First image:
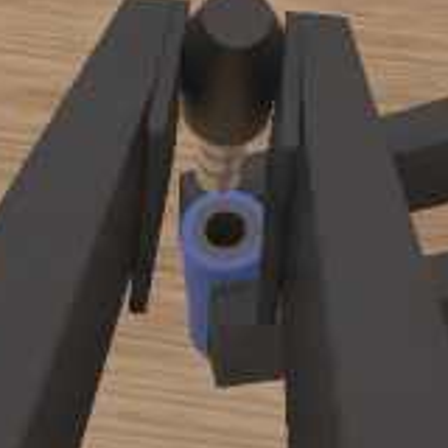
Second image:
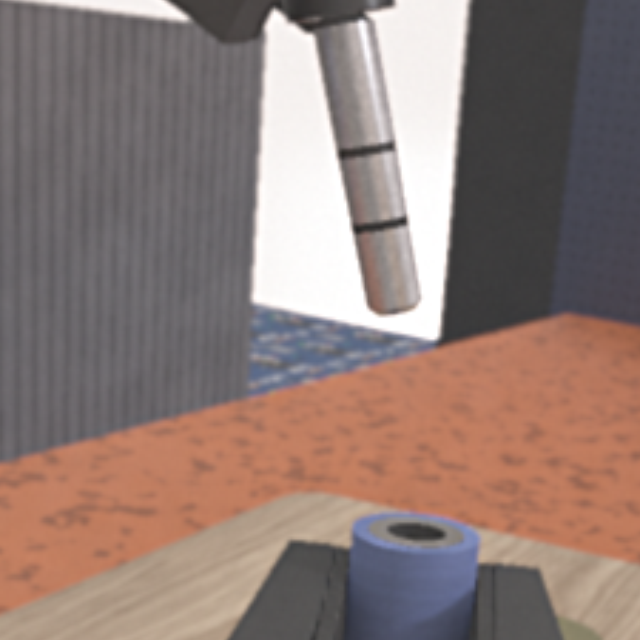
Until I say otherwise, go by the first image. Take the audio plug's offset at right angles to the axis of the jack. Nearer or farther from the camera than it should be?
nearer

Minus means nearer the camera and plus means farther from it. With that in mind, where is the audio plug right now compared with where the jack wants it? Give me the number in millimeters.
-4.6 mm

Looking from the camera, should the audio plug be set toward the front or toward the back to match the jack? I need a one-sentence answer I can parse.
It should be set toward the back.

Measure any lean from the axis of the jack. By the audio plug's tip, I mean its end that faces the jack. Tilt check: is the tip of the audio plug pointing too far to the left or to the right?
left

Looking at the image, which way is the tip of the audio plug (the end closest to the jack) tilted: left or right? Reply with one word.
left

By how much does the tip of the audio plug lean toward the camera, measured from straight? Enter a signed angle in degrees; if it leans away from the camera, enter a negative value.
-15°
